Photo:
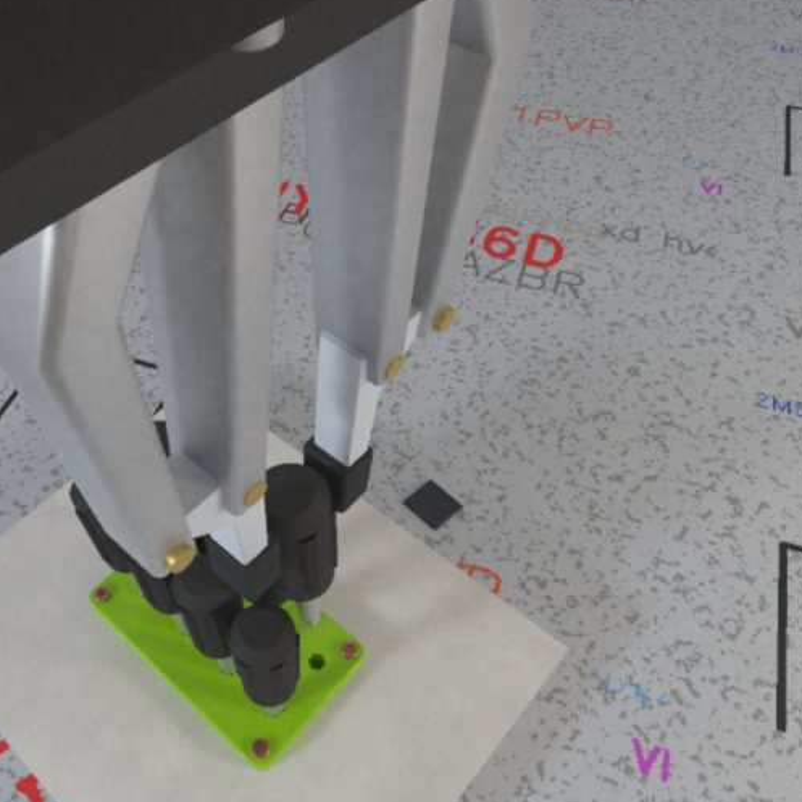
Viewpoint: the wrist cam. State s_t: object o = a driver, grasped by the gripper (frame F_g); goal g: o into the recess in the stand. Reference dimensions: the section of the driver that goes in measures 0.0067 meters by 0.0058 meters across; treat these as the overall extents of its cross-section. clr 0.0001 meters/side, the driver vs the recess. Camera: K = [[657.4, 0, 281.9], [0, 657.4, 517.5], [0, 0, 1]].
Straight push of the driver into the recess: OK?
Not yet. Tilt the driver's rear end 3 degrees right and 5 degrees to the far side, pivoting on its tip. Move the driver 2.8 mm right. Then push it straight in.
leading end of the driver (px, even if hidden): [310, 618]
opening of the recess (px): [316, 661]
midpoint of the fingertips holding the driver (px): [292, 527]
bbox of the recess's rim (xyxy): [307, 652, 325, 669]
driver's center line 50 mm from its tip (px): [299, 558]
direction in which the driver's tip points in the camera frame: [0.09, 0.43, 0.90]
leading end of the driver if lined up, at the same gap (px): [319, 620]
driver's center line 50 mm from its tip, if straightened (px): [312, 543]
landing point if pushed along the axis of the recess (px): [309, 659]
